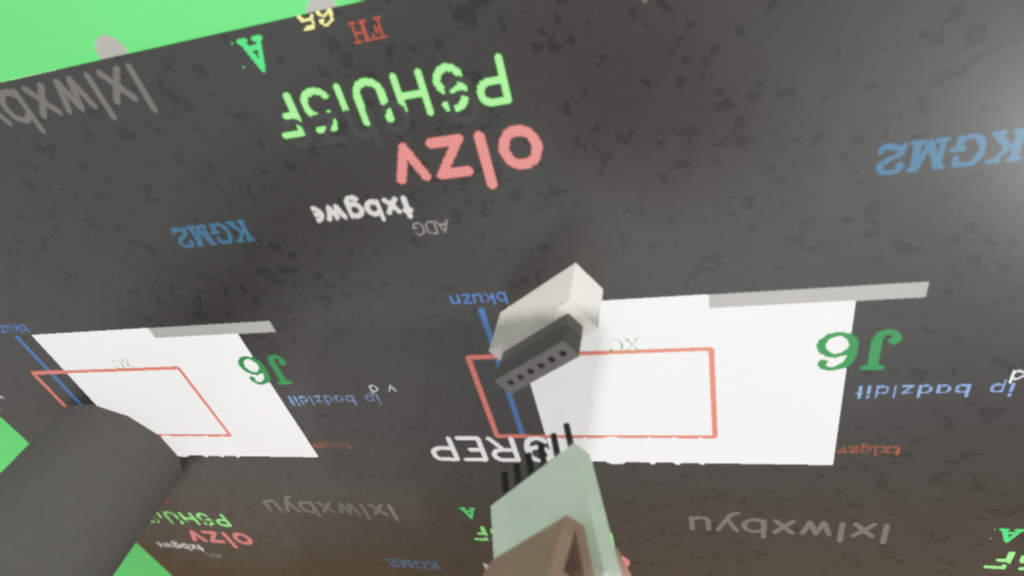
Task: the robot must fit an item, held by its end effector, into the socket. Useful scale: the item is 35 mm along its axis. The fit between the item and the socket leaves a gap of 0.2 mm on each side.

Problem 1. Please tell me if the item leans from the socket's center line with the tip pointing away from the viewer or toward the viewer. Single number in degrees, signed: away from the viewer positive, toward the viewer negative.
+11

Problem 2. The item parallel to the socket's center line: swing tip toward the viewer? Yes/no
Yes

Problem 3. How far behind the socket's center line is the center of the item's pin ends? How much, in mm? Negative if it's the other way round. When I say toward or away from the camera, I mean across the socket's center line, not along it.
-4.1

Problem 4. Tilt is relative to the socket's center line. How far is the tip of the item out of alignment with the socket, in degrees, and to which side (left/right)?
14 degrees, left

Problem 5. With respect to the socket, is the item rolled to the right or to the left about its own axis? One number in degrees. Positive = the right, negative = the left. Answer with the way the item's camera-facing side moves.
0
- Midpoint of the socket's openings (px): (535, 369)
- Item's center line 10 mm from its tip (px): (540, 488)
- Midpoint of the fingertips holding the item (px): (553, 554)
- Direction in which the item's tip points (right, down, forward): [-0.08, -0.49, 0.87]
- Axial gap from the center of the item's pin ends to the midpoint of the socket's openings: 25.6 mm
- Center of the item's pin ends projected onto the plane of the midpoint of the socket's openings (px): (551, 360)
